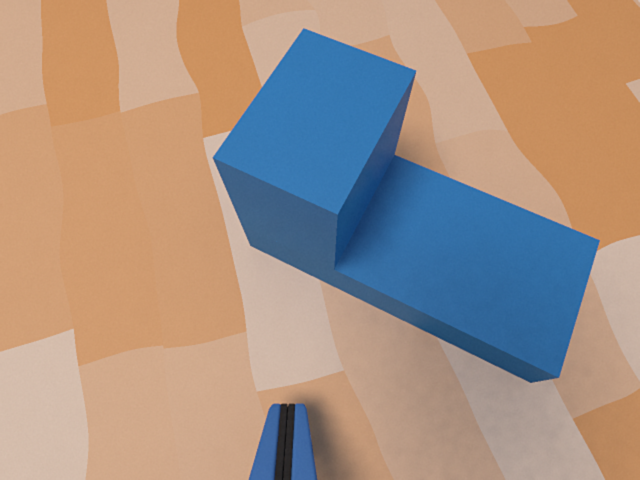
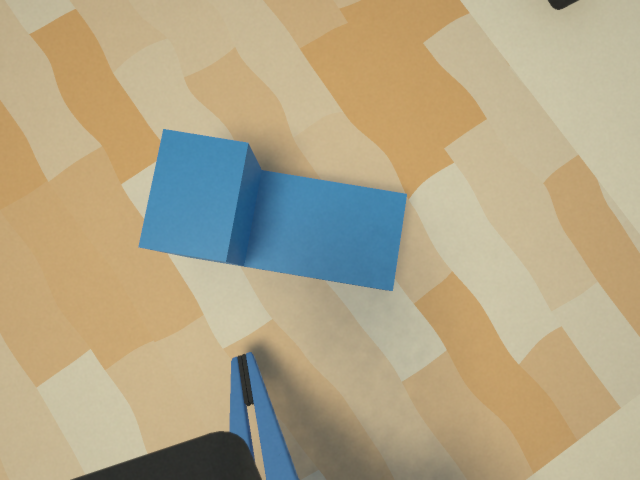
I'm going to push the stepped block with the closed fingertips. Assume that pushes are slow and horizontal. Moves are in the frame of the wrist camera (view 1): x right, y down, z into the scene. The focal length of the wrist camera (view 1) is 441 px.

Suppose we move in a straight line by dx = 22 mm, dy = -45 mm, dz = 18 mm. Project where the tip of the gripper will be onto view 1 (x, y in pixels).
[361, 243]

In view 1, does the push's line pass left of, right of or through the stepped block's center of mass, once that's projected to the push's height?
Through it

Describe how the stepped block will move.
It slides along with almost no turn.

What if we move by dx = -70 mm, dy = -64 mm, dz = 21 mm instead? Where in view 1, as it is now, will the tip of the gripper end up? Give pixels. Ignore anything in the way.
[77, 184]
